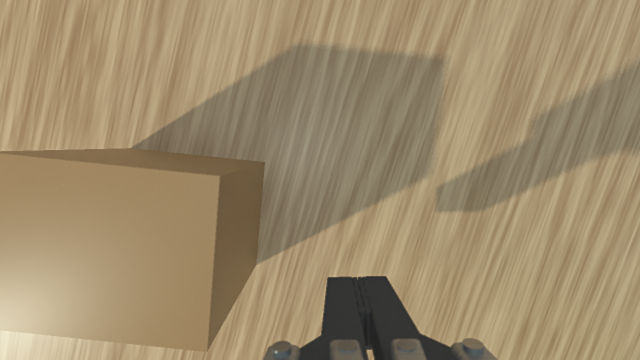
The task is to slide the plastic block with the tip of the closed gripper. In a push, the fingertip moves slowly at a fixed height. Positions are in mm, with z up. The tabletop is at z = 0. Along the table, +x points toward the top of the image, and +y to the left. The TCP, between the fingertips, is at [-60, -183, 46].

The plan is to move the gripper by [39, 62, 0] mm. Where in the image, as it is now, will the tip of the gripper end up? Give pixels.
[186, 188]

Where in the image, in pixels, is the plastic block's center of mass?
[159, 224]

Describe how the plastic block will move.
It slides, and turns counterclockwise by about 25° (seen from above).

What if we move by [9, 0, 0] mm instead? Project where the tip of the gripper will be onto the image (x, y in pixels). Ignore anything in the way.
[357, 269]

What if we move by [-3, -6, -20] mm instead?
[366, 279]
